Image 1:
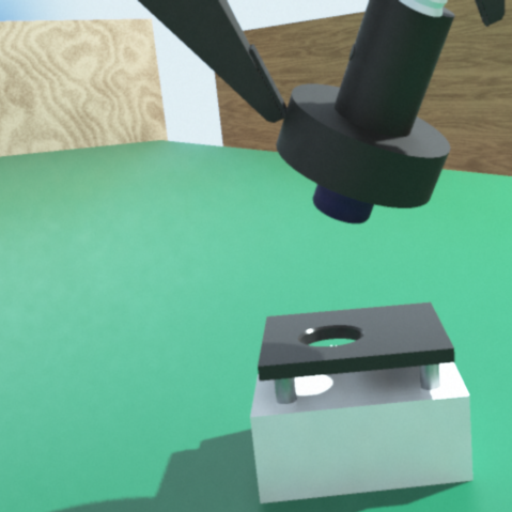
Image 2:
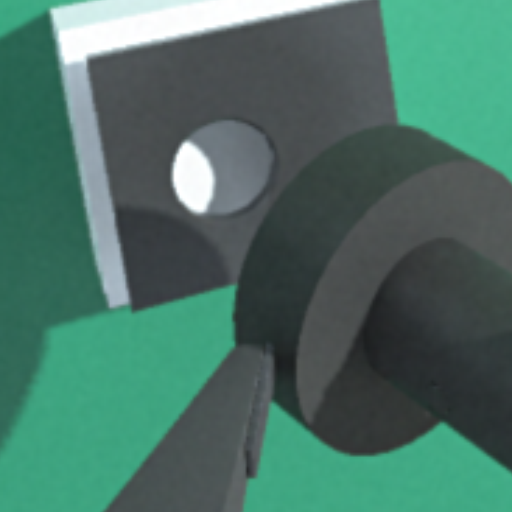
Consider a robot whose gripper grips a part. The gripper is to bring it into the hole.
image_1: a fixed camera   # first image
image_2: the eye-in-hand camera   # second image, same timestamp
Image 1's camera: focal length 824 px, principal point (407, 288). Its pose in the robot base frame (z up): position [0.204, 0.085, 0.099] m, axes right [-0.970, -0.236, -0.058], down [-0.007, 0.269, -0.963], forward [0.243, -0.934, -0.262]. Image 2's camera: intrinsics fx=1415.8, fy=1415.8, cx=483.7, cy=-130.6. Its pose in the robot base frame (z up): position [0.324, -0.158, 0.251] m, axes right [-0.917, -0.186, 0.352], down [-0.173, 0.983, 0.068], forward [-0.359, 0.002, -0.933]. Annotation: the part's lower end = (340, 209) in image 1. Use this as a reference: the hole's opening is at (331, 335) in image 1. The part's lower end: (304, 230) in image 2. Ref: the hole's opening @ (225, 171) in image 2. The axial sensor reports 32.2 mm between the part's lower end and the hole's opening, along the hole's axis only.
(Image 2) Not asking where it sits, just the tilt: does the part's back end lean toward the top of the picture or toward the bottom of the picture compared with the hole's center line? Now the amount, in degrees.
10.6° down

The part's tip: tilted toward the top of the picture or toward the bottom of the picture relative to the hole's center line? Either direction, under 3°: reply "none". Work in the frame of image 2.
up
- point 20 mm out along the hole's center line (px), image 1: (324, 259)
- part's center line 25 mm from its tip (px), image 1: (373, 115)
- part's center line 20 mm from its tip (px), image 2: (400, 294)
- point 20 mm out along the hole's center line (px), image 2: (251, 208)
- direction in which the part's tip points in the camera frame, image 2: [-0.69, -0.23, 0.68]
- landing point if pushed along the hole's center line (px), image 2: (256, 167)
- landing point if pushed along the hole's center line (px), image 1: (350, 334)

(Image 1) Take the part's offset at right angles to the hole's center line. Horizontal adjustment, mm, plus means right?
-4.9 mm

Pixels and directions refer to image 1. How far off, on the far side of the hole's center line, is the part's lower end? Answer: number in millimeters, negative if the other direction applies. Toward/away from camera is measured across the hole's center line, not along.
-0.6
